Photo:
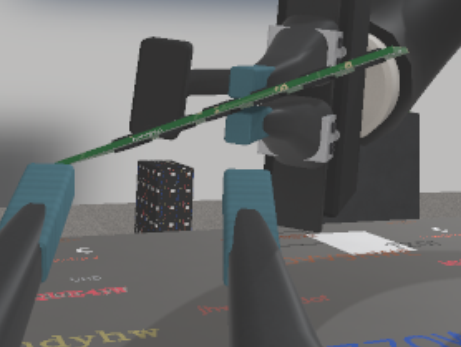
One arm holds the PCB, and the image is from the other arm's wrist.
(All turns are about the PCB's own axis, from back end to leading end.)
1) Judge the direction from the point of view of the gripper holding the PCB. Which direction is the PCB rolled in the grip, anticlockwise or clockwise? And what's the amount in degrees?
clockwise, 25°
